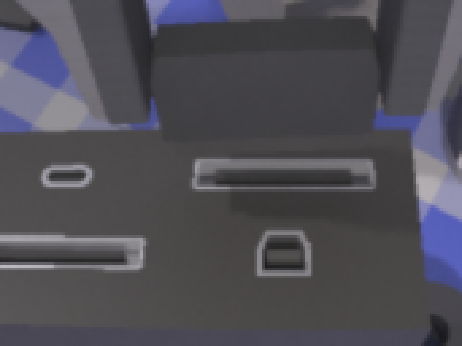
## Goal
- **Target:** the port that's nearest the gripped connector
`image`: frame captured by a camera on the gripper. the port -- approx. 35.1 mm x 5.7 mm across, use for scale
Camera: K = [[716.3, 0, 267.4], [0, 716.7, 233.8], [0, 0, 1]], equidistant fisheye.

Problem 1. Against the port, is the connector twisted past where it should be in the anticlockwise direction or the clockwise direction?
anticlockwise

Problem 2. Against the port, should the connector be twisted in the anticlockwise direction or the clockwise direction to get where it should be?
clockwise

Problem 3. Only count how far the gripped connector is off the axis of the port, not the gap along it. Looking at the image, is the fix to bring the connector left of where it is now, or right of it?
The fix is to bring it right.
